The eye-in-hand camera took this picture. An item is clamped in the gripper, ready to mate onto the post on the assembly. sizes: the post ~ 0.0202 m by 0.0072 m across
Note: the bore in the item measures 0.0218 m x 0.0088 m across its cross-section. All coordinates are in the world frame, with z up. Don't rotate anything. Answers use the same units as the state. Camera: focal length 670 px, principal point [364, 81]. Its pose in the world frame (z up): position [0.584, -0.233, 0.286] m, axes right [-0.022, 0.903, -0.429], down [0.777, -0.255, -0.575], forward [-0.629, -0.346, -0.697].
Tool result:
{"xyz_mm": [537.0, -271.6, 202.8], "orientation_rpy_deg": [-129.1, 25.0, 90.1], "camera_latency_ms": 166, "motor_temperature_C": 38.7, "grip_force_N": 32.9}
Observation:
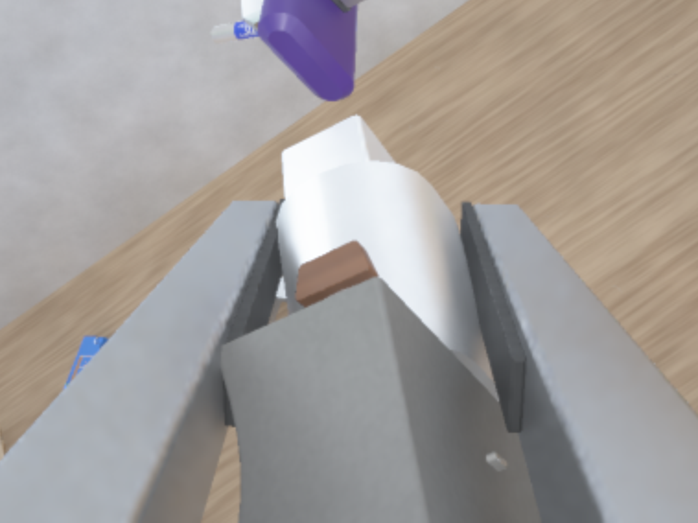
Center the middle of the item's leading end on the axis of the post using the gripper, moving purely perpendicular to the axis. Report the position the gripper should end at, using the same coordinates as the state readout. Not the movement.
[535.4, -273.4, 218.6]
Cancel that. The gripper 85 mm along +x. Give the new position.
[622.0, -271.6, 202.8]
